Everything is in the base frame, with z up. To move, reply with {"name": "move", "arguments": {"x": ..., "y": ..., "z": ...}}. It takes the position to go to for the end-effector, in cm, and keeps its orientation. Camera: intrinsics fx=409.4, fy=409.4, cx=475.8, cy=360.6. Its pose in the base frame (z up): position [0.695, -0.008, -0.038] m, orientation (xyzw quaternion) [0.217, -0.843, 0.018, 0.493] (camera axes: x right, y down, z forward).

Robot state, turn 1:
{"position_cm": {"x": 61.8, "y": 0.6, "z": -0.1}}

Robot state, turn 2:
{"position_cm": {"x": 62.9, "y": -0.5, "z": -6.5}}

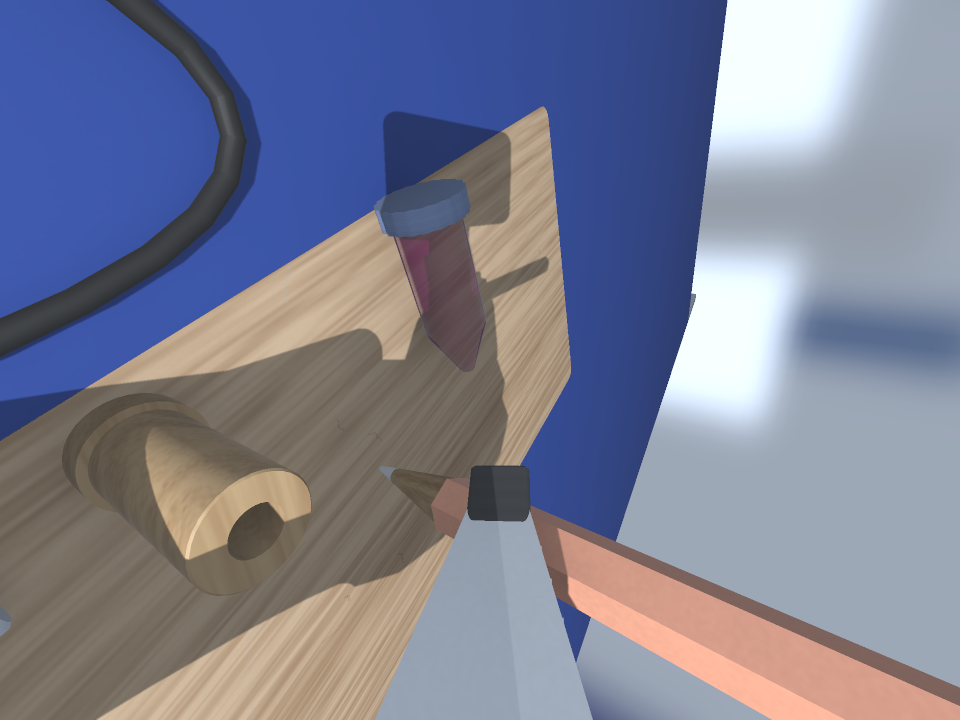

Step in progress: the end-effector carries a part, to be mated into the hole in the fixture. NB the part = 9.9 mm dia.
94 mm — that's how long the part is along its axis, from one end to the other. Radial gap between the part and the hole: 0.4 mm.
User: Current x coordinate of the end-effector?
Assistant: 62.9 cm

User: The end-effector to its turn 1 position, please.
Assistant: {"name": "move", "arguments": {"x": 61.8, "y": 0.6, "z": -0.1}}

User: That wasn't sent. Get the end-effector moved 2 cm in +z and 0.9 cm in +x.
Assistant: {"name": "move", "arguments": {"x": 63.8, "y": -0.5, "z": -4.5}}

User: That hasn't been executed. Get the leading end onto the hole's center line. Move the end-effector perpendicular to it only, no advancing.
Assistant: {"name": "move", "arguments": {"x": 64.1, "y": 1.3, "z": -6.5}}
